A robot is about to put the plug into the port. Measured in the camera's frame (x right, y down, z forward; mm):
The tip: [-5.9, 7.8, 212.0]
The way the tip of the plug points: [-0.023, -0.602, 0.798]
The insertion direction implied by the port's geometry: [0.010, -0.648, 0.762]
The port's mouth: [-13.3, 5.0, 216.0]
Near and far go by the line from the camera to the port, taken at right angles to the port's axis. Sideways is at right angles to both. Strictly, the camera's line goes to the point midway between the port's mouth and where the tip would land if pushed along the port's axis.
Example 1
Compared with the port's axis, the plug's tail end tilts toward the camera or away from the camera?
toward
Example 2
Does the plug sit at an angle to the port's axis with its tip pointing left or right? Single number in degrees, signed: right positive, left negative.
-2
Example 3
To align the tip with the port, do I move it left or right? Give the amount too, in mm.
7.4 mm left
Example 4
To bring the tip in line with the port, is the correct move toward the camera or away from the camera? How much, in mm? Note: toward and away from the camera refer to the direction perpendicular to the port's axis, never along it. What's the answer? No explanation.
1.1 mm away
